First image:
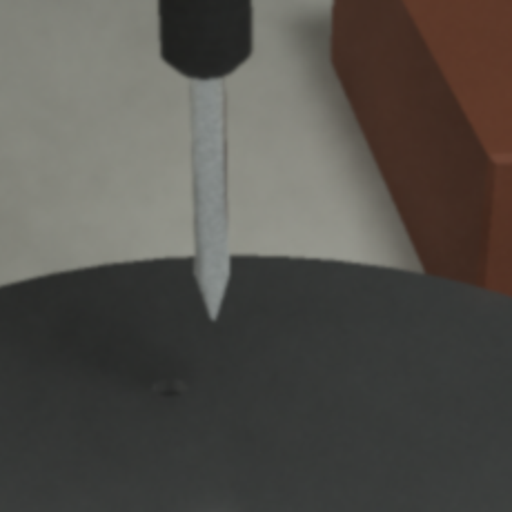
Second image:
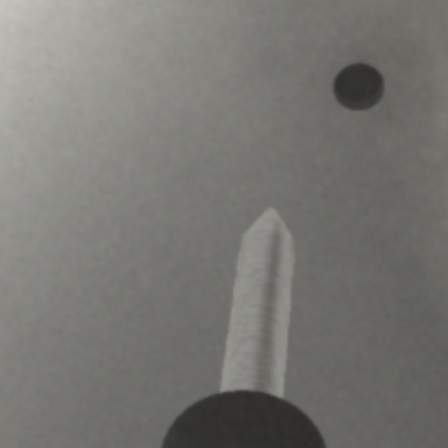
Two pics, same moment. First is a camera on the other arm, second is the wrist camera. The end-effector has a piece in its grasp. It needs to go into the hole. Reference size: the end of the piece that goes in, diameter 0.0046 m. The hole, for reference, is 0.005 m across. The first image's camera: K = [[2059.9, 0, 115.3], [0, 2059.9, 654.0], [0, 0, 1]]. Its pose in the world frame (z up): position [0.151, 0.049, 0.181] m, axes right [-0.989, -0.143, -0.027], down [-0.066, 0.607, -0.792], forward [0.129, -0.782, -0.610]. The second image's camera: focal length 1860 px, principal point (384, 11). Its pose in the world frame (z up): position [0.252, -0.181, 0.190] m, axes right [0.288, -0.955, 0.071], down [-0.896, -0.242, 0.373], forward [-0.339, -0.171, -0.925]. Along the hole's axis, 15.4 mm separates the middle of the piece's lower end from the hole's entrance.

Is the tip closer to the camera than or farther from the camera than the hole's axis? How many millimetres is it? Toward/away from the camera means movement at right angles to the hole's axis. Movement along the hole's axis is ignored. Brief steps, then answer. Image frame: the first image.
The first image: tip at (213, 318), hole at (169, 387)
The second image: tip at (271, 211), hole at (358, 87)
Let g be the gap along the axis, d the offset away from the first image's camera, and s the offset to the right in the first image
s ≈ 6.2 mm
In the first image it looks 9.4 mm out along the axis: 0.86 g + 0.5 d - 0.01 s = 9.4
In the second image it looks -9.2 mm across the axis (right is positive): 0.96 d - 0.29 s = -9.2
Solving: g = 15.5 mm, d = -7.7 mm
So: 7.7 mm closer

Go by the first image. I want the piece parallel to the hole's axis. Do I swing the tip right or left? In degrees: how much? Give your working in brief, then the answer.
Tip at (213, 318)
30 mm back along its center line: (208, 118)
If it were straight, that would be at (213, 111)
The difference has a component of 5.9 px left
At about 7.75 px/mm, that's 5.9 / 7.75 = 0.8 mm
Its tail end leans asin(0.8 / 30) = 2° that way, so its tip points right
So: 2 deg left

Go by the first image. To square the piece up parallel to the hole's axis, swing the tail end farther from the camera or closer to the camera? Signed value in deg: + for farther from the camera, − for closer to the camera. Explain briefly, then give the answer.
If it were straight, the piece would be seen about 62° from end-on
It's seen about 58° from end-on
Its tail end leans 62 - 58 = 4° closer to the camera, so its tip points farther from the camera
So: 4
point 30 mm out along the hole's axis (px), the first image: (167, 196)
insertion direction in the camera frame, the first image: [0.03, 0.79, 0.61]
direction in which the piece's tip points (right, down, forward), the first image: [0.05, 0.75, 0.66]
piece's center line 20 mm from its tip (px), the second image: (259, 324)
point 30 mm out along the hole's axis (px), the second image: (380, 240)
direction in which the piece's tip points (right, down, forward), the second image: [-0.01, -0.34, 0.94]
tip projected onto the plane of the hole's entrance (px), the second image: (269, 135)
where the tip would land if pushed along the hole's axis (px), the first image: (213, 414)

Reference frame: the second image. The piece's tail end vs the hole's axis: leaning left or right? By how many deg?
3 deg left
